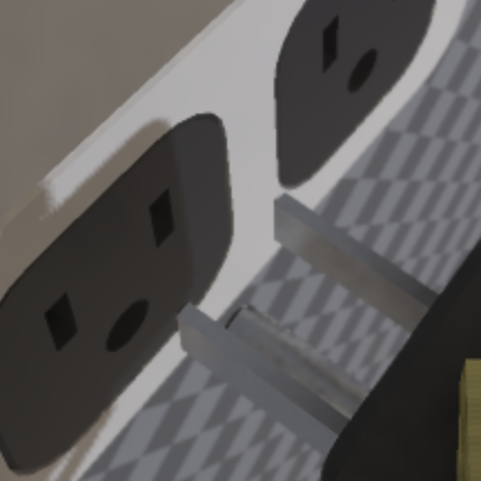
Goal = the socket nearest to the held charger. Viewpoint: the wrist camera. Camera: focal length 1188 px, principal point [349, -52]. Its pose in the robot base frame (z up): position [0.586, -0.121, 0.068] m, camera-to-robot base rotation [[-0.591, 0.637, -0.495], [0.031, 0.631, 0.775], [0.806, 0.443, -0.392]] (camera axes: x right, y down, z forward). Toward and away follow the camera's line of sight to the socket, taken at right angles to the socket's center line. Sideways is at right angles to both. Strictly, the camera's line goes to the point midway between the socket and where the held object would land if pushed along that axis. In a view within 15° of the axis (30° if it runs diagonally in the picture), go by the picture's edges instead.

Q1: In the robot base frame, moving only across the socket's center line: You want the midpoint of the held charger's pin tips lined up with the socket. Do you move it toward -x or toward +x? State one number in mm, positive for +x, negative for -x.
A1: +5.2
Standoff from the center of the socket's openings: 9.5 mm
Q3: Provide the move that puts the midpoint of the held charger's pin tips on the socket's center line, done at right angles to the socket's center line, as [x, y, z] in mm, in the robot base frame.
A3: [5.2, 3.4, 0.0]
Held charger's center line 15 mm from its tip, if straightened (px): [369, 393]
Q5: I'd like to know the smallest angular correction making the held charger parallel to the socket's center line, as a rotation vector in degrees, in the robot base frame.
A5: [2, 1, 0]
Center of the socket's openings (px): [120, 296]
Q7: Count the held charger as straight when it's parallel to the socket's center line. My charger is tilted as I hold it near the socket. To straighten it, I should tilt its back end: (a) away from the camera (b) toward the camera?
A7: b
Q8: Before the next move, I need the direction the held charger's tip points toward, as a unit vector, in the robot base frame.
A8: [0.01, -0.03, -1.00]
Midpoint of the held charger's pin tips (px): [231, 294]
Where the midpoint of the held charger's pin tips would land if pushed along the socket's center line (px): [152, 236]
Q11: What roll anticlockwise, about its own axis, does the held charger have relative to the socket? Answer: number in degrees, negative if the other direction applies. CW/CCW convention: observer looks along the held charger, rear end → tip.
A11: 0.0
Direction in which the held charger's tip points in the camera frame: [-0.81, -0.45, 0.36]
